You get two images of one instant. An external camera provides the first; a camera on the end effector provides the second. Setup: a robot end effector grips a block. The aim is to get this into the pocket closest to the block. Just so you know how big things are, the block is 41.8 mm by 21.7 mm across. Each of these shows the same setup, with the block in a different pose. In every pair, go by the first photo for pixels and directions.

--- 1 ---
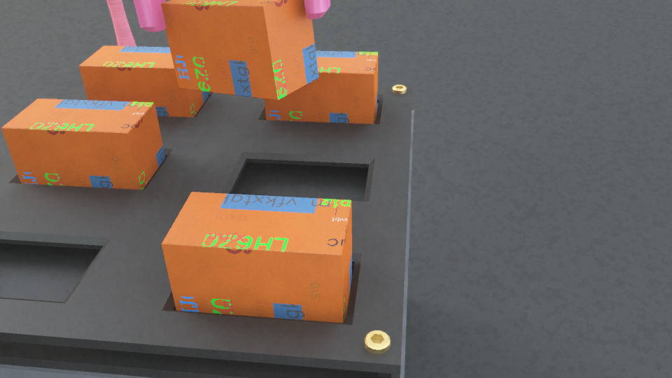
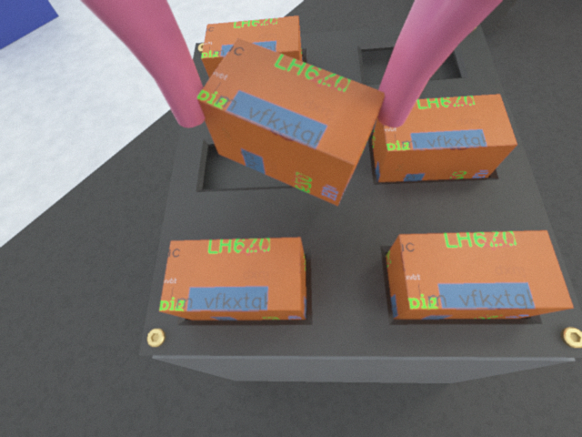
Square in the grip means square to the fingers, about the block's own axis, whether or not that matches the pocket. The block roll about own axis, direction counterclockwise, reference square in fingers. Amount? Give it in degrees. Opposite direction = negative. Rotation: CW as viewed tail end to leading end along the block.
-25
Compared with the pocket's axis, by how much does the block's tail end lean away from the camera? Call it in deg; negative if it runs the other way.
6
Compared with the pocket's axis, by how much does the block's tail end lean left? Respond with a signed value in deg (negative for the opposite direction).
4
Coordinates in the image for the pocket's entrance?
x=301, y=175

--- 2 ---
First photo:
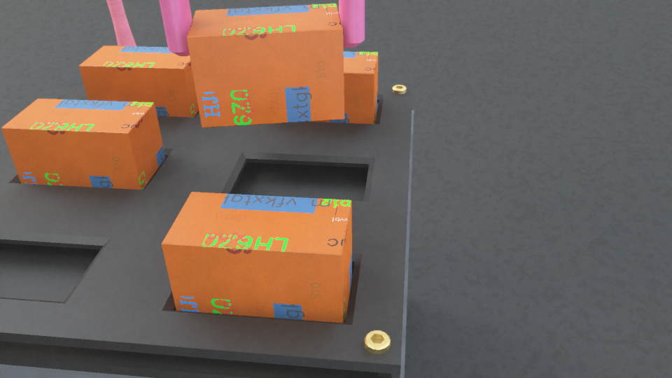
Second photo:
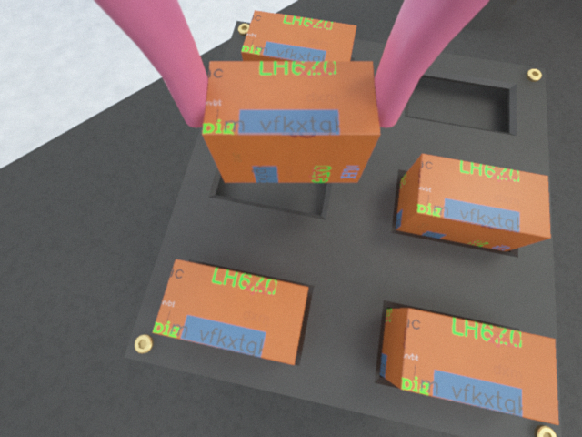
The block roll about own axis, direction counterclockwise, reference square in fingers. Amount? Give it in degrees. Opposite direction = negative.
0
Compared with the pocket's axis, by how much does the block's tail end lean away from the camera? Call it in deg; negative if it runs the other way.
-1
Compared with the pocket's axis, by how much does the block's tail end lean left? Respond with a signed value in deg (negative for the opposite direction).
0
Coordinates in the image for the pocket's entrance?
x=301, y=175

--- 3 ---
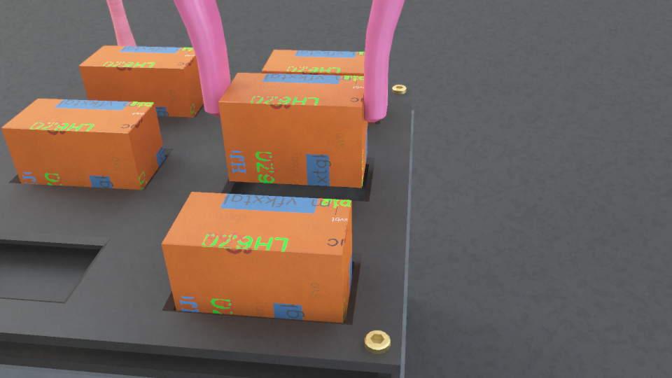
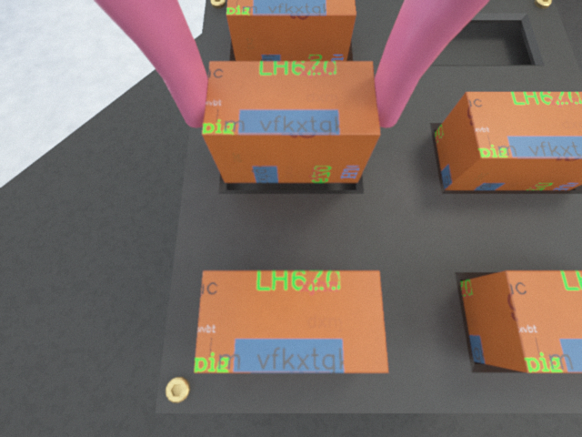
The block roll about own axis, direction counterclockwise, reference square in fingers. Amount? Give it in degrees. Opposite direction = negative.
0
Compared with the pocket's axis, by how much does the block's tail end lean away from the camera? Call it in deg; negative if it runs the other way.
0
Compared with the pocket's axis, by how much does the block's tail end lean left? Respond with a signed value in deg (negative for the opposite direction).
0
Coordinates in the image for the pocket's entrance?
x=301, y=175

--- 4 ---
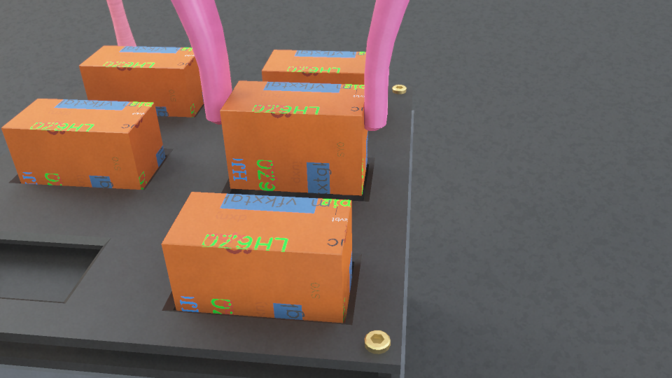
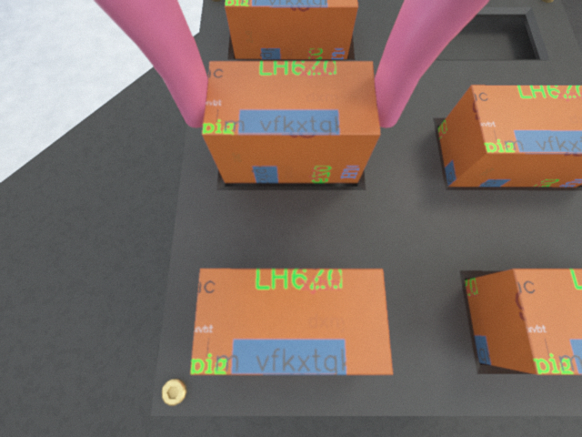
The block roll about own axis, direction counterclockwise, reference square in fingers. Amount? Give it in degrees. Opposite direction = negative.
0
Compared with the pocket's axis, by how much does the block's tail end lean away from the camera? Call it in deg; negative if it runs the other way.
0
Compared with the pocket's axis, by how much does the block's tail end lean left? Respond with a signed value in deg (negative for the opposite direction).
0
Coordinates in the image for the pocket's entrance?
x=301, y=175

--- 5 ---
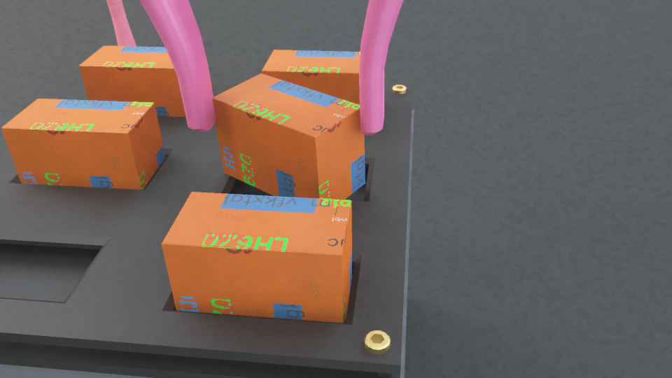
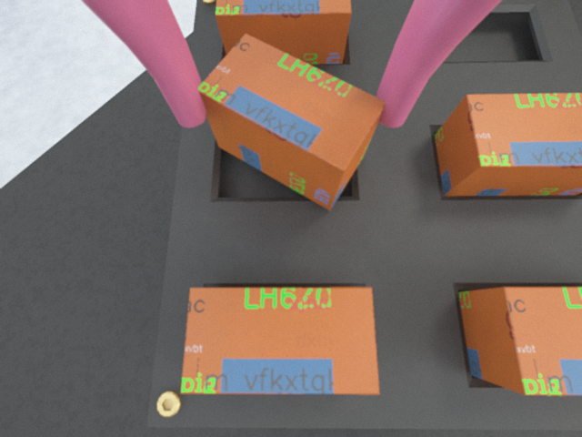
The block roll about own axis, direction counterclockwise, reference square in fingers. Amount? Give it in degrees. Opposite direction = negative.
-32
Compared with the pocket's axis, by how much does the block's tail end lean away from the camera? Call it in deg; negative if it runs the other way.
-2
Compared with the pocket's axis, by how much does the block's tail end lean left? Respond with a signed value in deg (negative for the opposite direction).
2
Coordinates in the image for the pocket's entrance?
x=301, y=175
